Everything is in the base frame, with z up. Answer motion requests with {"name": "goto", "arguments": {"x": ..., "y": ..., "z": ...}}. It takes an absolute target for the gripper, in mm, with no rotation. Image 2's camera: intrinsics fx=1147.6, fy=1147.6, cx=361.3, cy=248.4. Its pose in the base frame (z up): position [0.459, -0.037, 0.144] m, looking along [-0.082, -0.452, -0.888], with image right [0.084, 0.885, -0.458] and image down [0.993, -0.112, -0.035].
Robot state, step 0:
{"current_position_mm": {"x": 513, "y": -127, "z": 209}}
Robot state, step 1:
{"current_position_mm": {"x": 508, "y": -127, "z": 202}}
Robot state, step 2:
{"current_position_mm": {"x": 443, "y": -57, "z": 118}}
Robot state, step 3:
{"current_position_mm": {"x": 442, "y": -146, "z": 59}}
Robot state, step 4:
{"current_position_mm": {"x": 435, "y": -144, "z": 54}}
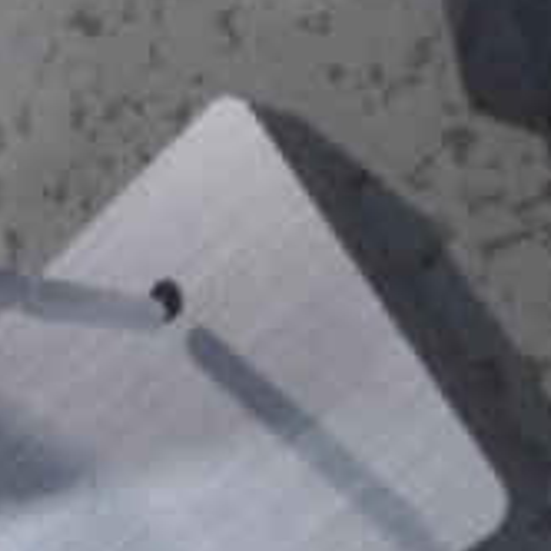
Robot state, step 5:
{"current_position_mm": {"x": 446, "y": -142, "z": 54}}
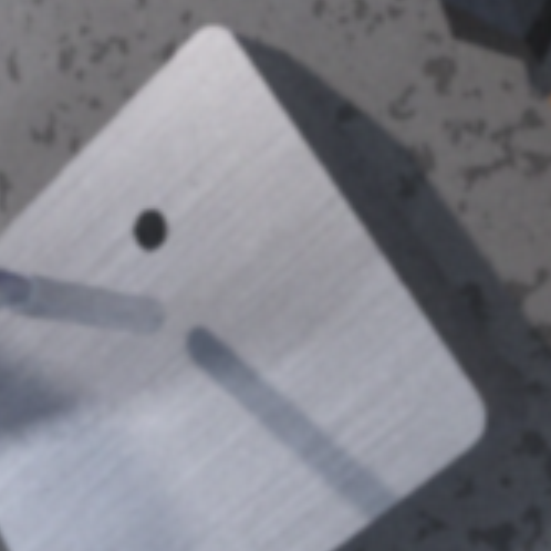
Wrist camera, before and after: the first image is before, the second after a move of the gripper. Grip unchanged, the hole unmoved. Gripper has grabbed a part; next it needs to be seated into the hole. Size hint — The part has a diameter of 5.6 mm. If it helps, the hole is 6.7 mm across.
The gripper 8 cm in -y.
{"name": "goto", "arguments": {"x": 446, "y": -222, "z": 54}}
